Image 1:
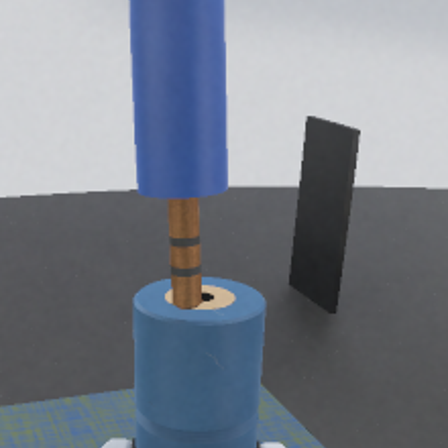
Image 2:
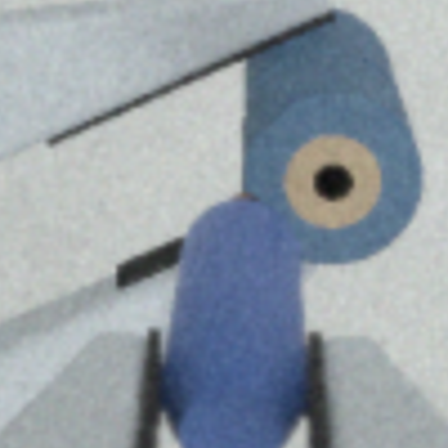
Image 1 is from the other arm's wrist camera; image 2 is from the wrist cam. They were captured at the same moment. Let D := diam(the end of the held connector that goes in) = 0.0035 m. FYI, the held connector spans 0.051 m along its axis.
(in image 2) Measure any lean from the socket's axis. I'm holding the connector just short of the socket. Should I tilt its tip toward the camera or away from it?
Toward the camera.
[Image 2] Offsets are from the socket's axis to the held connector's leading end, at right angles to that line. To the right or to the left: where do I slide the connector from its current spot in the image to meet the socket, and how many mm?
To the right, 8 mm
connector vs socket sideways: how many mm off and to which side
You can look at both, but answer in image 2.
8 mm, left
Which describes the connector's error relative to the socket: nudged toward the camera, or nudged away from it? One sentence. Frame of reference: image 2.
It's nudged away from the camera.
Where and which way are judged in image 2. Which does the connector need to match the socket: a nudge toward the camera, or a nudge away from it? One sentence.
It needs a nudge toward the camera.
